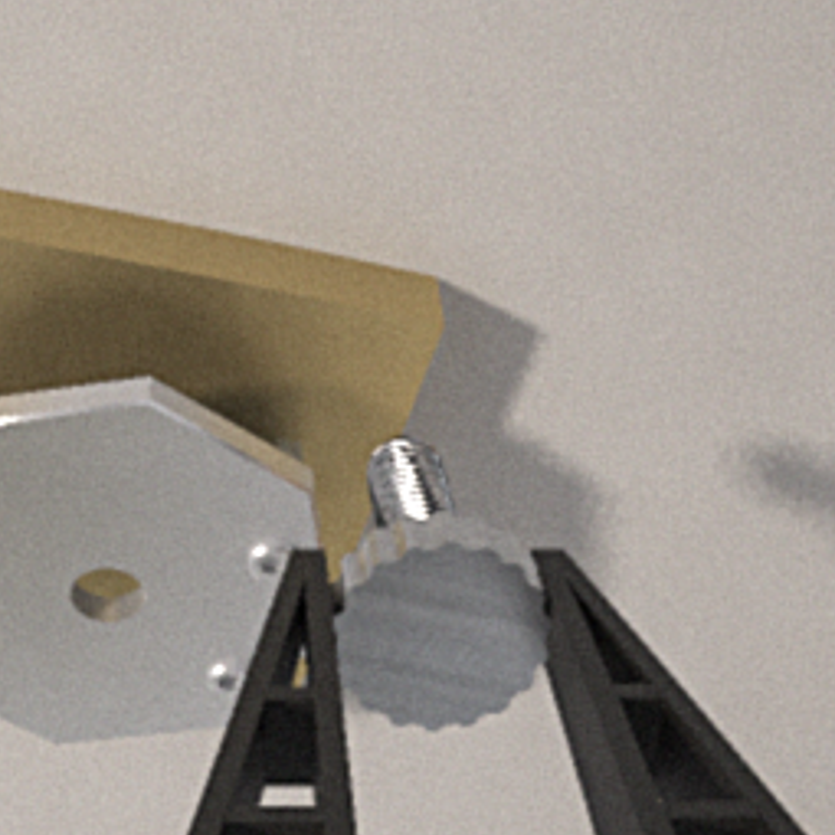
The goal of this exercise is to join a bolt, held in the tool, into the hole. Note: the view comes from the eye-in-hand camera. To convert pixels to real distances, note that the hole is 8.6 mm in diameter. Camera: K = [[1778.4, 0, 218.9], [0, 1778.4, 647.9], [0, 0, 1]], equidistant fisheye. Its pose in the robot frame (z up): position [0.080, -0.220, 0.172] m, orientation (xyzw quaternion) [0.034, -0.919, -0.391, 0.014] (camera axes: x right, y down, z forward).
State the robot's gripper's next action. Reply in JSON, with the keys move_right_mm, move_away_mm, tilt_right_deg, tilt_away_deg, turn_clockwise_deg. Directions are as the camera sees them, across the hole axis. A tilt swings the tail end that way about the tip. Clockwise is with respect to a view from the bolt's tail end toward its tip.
{"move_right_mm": -31.9, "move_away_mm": 24.8, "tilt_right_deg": -1, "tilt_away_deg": 13, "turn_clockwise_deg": 0}

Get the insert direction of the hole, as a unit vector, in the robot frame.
[0.00, 0.00, -1.00]

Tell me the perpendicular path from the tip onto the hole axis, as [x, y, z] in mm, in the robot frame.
[29.3, 27.8, 0.0]

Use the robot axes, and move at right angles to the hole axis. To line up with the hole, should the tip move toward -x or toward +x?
+x

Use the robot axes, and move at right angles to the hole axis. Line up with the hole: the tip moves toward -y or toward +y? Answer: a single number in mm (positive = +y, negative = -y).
+27.8

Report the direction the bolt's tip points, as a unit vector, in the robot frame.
[0.00, 0.23, -0.97]
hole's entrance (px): (107, 595)
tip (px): (404, 470)
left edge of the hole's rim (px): (70, 596)
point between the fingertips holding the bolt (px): (427, 579)
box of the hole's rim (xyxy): [69, 568, 145, 622]
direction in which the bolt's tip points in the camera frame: [-0.01, -0.54, 0.84]
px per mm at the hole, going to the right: 8.8
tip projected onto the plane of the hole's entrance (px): (398, 420)
